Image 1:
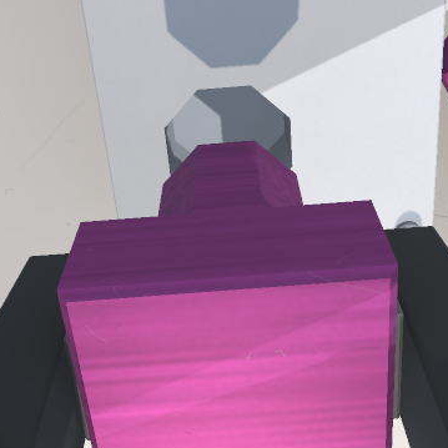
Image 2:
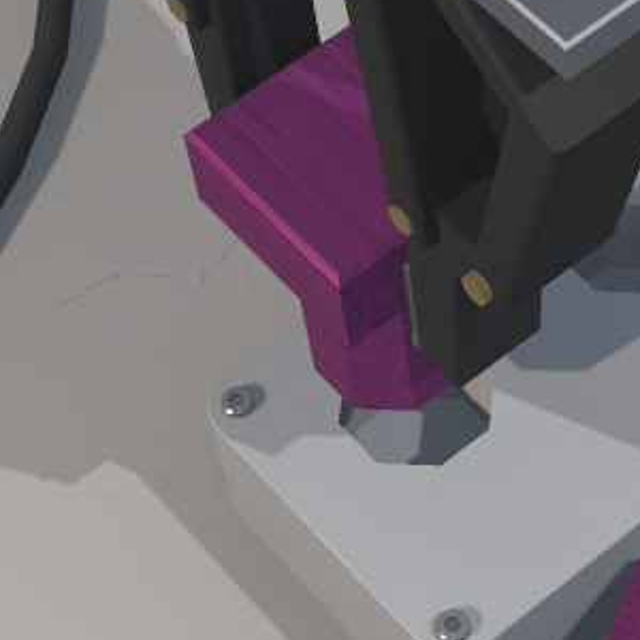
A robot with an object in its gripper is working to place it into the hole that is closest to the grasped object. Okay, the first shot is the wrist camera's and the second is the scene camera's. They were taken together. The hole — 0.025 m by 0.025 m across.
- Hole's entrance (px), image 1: (229, 147)
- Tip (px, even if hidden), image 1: (231, 201)
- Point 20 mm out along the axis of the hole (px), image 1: (230, 190)
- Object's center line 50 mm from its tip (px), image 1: (238, 383)
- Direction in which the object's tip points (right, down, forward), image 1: [-0.02, -0.47, 0.88]
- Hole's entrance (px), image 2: (416, 399)
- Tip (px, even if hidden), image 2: (392, 350)
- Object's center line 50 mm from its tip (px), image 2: (362, 159)
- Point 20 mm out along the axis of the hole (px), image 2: (406, 333)
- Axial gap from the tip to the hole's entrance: 18.2 mm
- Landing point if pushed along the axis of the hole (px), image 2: (401, 409)
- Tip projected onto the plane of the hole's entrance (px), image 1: (230, 161)

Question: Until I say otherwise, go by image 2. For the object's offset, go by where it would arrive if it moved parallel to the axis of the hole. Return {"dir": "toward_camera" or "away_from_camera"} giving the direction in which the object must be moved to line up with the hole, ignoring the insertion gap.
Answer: {"dir": "away_from_camera"}

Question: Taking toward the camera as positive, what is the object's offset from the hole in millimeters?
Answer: 1.6 mm

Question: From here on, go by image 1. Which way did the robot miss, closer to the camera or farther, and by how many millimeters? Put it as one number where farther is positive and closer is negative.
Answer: +3.1 mm

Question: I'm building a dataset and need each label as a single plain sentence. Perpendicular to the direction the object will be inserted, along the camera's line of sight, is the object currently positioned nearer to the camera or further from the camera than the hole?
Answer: It is positioned further from the camera.
